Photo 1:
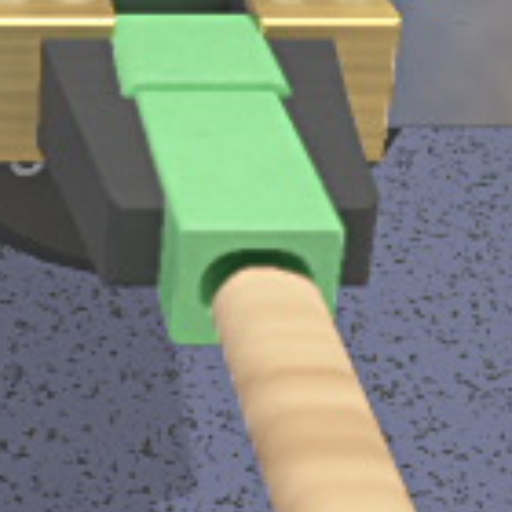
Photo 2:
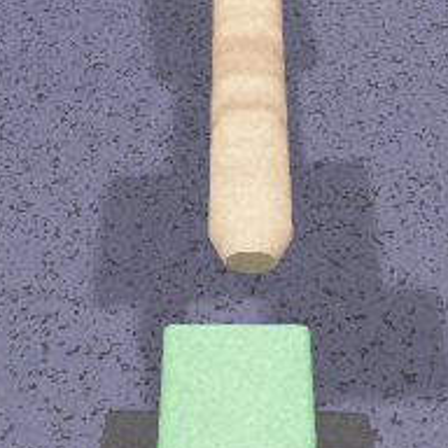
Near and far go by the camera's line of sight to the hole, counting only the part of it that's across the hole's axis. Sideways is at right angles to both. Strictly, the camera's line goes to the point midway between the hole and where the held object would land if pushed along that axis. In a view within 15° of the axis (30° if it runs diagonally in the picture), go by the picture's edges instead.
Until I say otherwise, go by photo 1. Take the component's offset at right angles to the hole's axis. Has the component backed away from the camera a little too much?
No
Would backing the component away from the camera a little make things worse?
No
